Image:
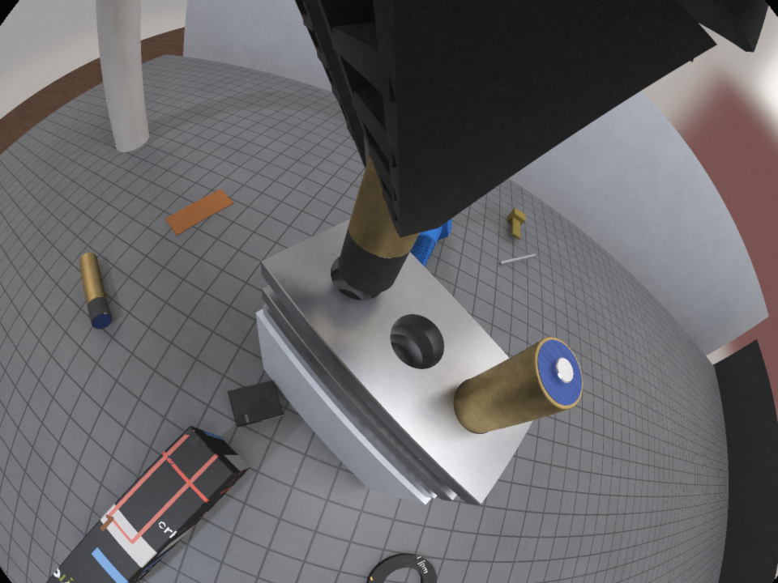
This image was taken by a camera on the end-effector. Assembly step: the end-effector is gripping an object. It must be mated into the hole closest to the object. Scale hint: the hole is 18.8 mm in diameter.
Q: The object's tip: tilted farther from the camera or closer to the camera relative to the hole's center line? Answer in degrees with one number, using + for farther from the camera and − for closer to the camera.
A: -4
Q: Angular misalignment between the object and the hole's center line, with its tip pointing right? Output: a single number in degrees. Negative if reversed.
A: 3
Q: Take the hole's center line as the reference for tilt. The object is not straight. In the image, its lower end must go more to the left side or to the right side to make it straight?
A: left
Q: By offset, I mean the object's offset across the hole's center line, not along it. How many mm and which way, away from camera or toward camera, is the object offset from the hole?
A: 2 mm toward the camera.
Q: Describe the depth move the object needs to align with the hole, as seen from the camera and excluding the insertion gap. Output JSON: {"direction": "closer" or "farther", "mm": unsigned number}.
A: {"direction": "farther", "mm": 2}
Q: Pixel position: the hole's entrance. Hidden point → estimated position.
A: [358, 275]
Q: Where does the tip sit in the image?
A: [367, 270]
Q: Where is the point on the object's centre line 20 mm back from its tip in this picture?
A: [386, 221]
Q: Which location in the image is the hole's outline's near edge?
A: [348, 296]
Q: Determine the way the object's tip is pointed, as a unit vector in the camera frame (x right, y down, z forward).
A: [-0.31, 0.58, 0.76]
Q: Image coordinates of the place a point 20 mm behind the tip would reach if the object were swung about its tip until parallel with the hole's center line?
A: [388, 226]
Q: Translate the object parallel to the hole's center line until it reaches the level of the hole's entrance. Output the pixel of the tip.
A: [361, 282]
